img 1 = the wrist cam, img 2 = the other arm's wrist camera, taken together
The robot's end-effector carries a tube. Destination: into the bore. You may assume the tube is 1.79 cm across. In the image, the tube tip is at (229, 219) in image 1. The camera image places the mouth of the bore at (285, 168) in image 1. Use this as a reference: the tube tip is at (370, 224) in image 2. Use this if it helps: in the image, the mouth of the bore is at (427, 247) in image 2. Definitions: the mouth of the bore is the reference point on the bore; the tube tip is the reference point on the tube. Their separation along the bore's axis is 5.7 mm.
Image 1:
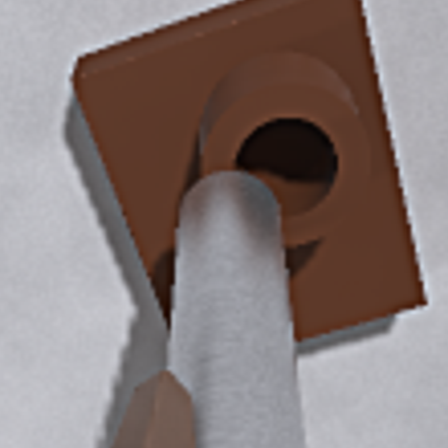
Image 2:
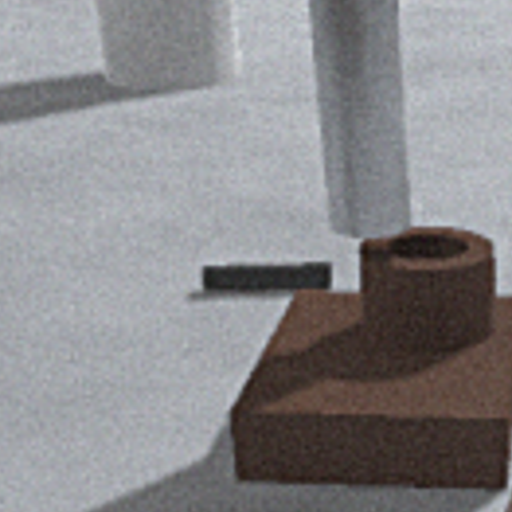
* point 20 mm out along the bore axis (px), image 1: (295, 215)
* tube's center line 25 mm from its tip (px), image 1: (230, 288)
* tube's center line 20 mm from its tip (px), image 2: (363, 132)
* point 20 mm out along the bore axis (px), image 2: (424, 157)
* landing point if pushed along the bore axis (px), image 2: (371, 250)
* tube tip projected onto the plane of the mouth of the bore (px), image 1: (228, 206)

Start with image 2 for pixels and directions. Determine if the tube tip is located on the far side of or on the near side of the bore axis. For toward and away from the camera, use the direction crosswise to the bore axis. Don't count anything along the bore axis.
near side

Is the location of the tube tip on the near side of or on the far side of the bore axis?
near side

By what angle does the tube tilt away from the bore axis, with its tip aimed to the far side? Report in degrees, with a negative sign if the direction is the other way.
0

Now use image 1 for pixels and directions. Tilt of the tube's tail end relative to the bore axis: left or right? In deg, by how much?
1° left

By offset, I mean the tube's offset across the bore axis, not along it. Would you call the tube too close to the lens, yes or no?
No

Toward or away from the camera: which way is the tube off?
Away from the camera
